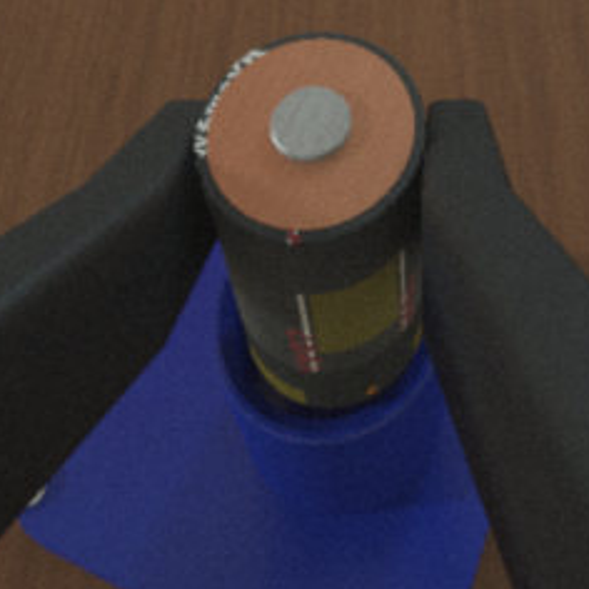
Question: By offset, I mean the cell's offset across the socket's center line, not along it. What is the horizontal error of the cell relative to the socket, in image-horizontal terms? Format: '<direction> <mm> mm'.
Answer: right 1.1 mm

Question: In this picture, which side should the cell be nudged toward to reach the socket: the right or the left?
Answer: It should be nudged toward the left.

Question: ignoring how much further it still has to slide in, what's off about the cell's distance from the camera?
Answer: it's too close

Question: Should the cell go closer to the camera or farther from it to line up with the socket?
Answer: Farther

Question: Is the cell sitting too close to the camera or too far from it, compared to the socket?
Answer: Too close
